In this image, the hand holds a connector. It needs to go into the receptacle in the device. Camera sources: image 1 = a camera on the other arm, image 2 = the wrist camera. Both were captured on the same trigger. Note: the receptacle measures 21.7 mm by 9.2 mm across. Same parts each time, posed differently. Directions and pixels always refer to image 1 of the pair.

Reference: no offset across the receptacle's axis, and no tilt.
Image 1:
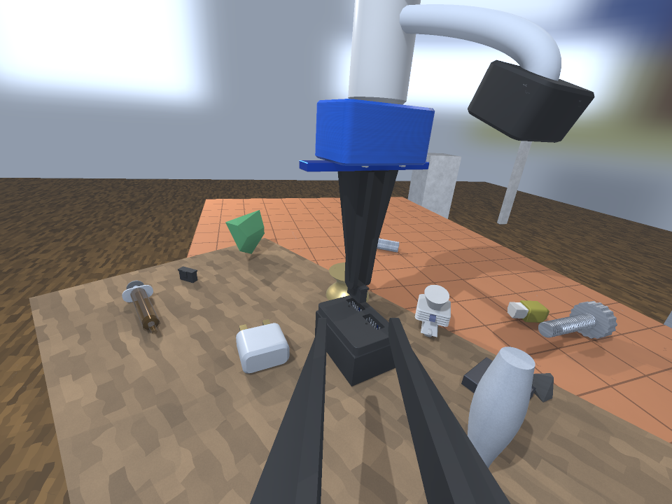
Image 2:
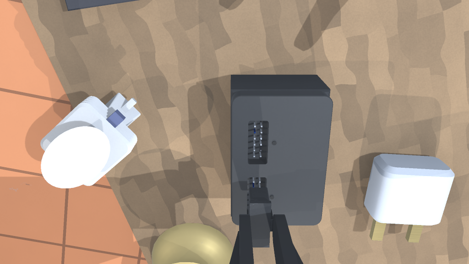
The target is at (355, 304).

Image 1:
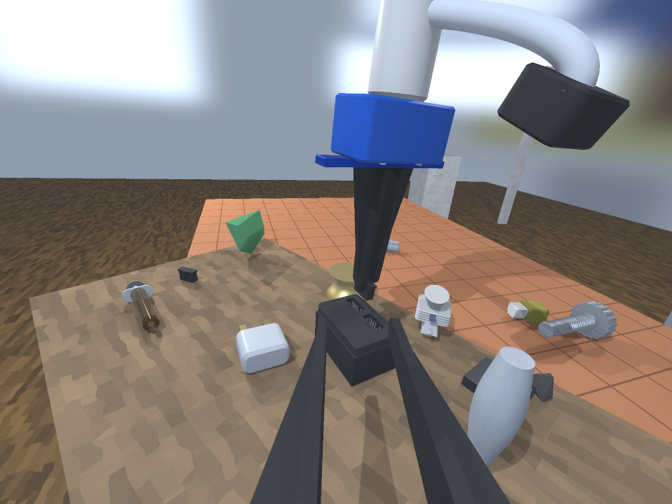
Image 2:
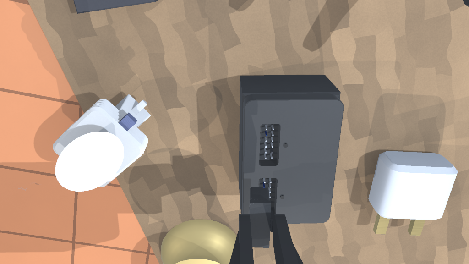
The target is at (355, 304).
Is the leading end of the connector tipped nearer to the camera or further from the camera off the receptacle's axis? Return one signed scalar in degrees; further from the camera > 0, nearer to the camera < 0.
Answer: 1

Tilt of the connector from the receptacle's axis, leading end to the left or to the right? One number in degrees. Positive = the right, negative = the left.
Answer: -5
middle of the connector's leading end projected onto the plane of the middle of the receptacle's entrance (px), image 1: (361, 304)

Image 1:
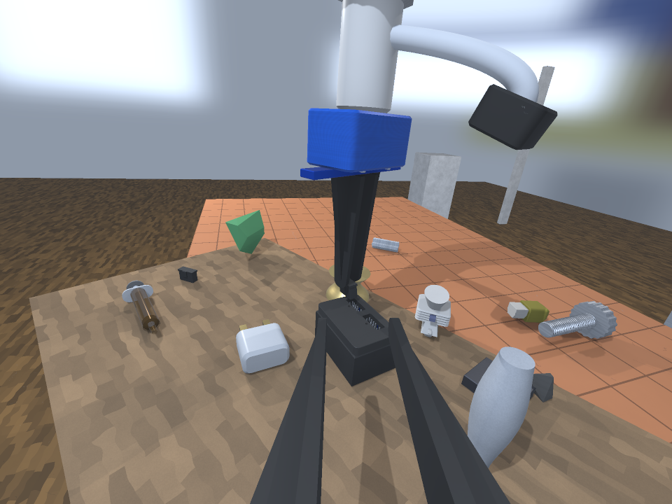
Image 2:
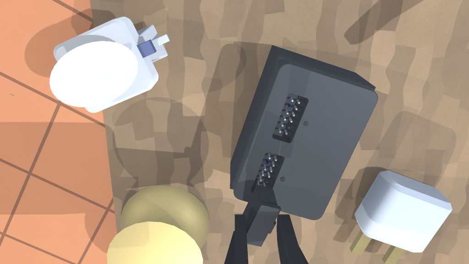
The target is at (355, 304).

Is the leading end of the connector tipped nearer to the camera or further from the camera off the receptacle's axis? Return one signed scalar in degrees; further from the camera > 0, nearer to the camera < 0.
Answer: -1

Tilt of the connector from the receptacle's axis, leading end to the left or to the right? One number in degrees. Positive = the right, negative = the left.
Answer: 9
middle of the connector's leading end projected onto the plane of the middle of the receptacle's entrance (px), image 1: (348, 296)
